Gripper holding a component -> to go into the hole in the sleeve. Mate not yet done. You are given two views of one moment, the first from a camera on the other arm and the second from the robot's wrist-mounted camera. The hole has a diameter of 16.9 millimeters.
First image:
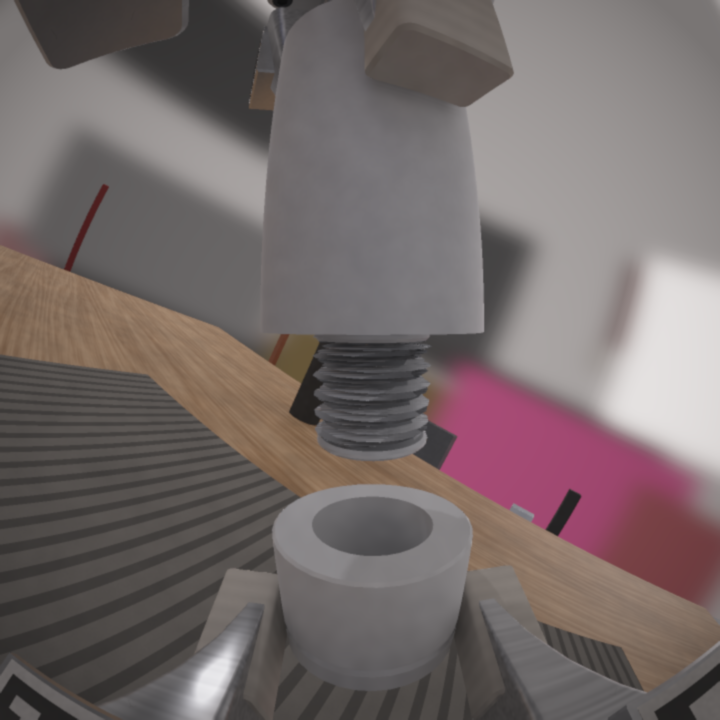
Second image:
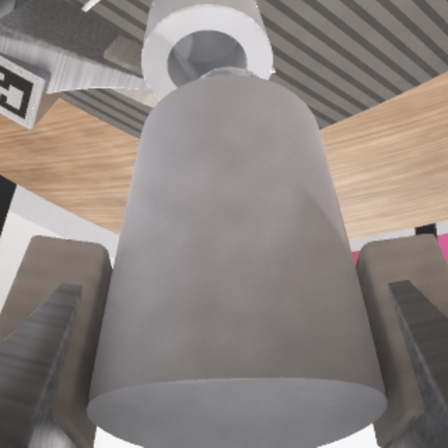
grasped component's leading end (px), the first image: (371, 440)
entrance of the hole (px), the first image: (372, 521)
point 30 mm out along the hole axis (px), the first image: (374, 301)
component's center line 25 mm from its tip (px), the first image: (371, 259)
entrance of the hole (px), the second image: (207, 65)
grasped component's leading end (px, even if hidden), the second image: (229, 100)
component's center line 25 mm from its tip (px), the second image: (231, 189)
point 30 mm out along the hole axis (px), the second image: (215, 161)
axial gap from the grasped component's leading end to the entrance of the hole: 11.0 mm
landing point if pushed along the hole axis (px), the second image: (225, 71)
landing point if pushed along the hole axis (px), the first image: (371, 508)
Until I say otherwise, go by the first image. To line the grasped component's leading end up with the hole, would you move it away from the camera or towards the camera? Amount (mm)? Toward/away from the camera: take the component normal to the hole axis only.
4.0 mm towards
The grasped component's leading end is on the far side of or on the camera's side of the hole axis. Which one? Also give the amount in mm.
4.0 mm to the far side
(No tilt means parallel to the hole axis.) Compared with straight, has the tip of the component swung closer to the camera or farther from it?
farther
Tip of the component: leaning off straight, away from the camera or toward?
Away
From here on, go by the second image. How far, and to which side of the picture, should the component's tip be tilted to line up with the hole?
4° to the left
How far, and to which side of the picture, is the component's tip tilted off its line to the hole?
4° to the right
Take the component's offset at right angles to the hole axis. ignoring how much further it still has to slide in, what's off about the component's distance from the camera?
it's too far
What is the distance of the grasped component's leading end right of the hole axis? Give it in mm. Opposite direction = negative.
3.6
